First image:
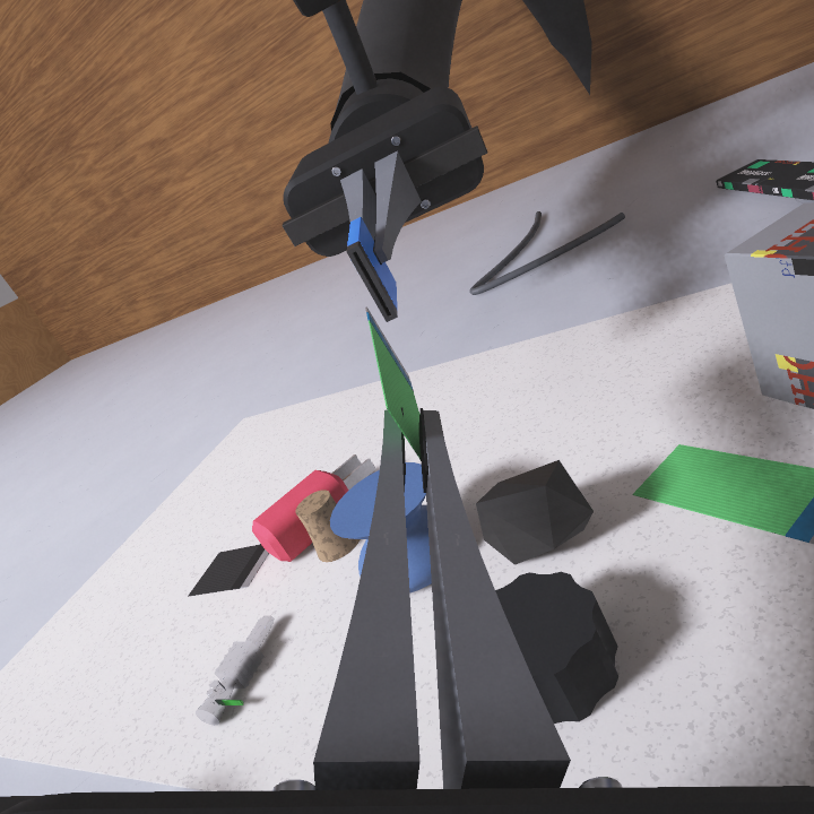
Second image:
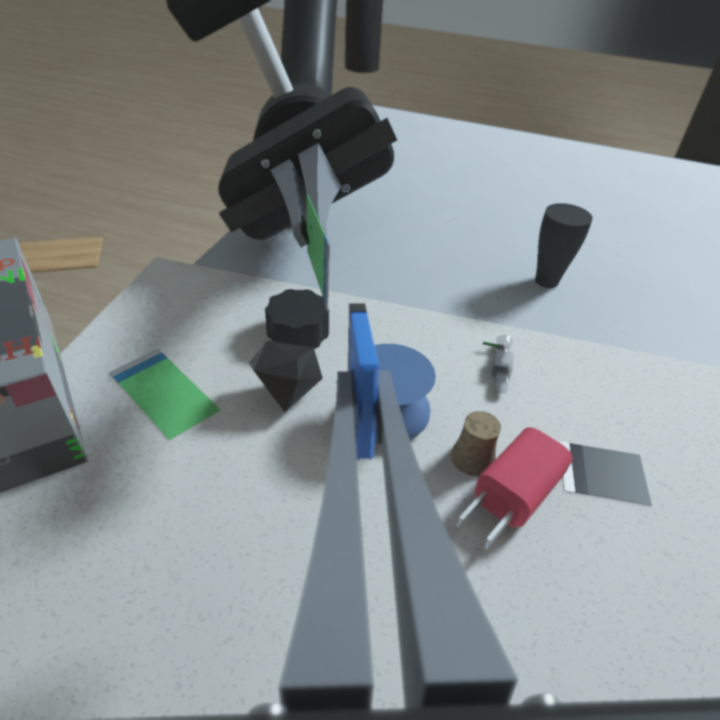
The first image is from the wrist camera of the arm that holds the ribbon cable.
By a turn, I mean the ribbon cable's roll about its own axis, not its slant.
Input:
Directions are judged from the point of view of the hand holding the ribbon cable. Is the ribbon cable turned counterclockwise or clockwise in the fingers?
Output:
counterclockwise
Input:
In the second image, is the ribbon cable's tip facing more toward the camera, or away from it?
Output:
toward
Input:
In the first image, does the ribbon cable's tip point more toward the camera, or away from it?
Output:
away
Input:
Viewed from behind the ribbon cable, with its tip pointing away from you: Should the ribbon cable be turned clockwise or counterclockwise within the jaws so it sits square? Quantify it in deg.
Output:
clockwise, 30°
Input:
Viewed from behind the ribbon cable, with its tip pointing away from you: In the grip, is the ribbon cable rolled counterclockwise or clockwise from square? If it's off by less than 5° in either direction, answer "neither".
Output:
counterclockwise
